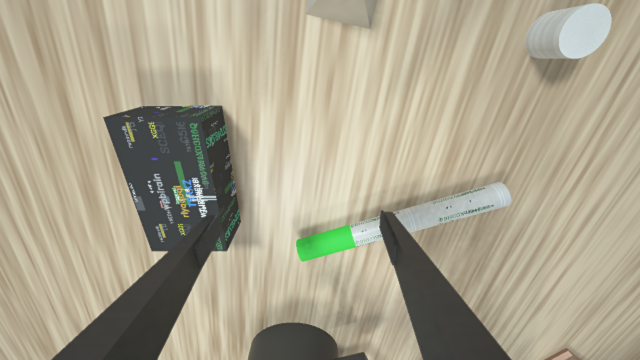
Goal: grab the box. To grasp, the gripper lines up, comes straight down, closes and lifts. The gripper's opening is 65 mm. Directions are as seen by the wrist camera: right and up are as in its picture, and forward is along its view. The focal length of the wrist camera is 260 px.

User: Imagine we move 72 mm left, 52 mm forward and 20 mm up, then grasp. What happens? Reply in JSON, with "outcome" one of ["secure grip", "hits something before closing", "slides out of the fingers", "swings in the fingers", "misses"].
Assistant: {"outcome": "secure grip"}

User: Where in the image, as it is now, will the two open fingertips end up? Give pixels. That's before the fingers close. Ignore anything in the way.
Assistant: (135, 175) and (241, 173)

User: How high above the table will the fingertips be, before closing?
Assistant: 11 mm

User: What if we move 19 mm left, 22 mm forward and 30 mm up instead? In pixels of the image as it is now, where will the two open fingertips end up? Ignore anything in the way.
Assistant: (200, 155) and (330, 152)

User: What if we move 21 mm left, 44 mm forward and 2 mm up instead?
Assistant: (213, 206) and (325, 204)

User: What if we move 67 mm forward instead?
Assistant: (259, 205) and (356, 203)

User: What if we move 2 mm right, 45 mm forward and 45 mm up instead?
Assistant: (254, 132) and (365, 129)

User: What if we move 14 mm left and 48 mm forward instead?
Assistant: (227, 209) and (336, 206)

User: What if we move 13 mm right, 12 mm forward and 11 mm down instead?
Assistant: (259, 241) and (401, 238)
